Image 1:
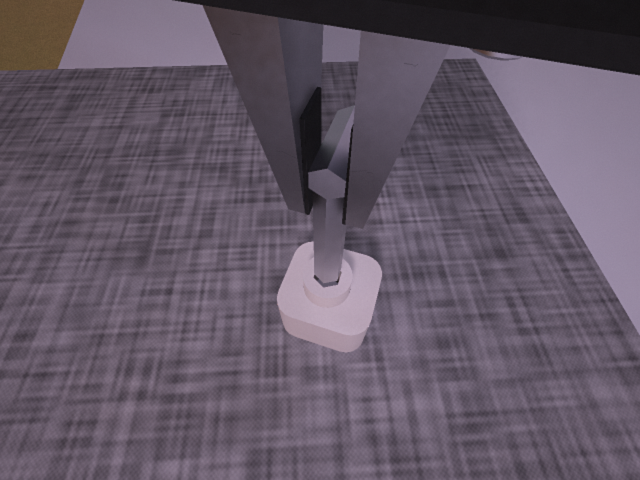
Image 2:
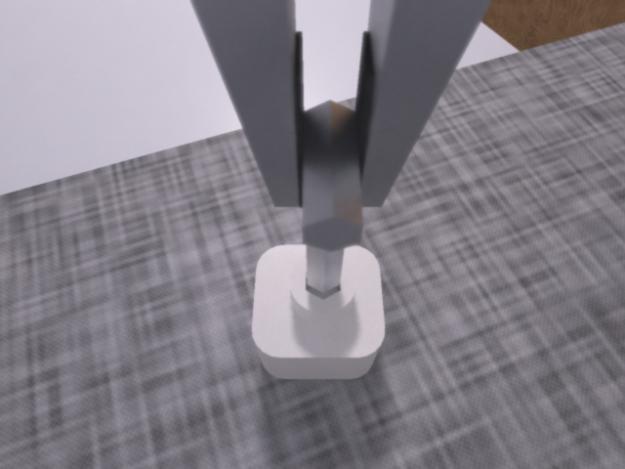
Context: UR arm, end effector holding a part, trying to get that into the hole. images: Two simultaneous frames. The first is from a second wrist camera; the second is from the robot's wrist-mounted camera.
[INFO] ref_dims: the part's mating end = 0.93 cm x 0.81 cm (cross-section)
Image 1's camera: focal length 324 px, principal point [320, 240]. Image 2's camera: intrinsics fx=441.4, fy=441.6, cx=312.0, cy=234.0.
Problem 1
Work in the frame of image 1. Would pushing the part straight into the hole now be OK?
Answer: Yes. It's lined up and straight, so guide it straight in.
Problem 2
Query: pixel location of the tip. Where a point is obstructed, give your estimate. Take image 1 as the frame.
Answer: [327, 272]
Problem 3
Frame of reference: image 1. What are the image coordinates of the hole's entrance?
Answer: [327, 274]
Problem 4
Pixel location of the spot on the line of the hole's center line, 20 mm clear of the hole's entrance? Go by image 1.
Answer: [329, 244]
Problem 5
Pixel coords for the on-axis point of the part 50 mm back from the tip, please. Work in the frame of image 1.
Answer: [333, 162]
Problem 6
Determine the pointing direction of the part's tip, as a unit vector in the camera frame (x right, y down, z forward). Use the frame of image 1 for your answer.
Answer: [0.00, 0.54, 0.84]
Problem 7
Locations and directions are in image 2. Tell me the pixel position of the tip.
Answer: [323, 276]
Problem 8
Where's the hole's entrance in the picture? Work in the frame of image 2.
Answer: [323, 281]
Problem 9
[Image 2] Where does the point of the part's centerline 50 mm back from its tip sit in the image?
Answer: [330, 134]
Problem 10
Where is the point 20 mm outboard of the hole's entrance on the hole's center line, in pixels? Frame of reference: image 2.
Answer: [325, 241]
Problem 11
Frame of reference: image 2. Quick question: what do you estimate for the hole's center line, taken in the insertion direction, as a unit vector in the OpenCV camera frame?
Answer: [0.00, 0.52, 0.86]
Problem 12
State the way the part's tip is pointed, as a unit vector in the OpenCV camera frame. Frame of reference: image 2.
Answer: [0.00, 0.52, 0.86]
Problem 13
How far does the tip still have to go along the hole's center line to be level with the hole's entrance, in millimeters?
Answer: 2 mm
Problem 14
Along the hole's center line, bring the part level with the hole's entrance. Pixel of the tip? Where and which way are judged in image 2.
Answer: [323, 280]
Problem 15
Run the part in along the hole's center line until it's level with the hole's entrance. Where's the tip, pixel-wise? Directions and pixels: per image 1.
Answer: [327, 275]
